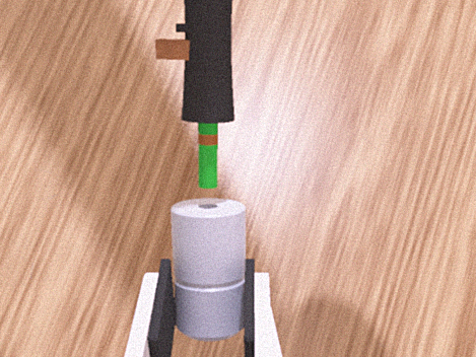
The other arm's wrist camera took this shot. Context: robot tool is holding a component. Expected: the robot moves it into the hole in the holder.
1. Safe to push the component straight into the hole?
Yes. It's lined up and straight, so push it straight in.
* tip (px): [208, 186]
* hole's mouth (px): [208, 206]
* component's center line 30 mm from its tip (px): [208, 39]
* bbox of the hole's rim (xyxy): [197, 204, 218, 208]
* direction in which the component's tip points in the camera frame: [-0.03, 0.93, 0.37]
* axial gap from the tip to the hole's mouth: 4.3 mm
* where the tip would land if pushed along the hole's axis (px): [208, 206]
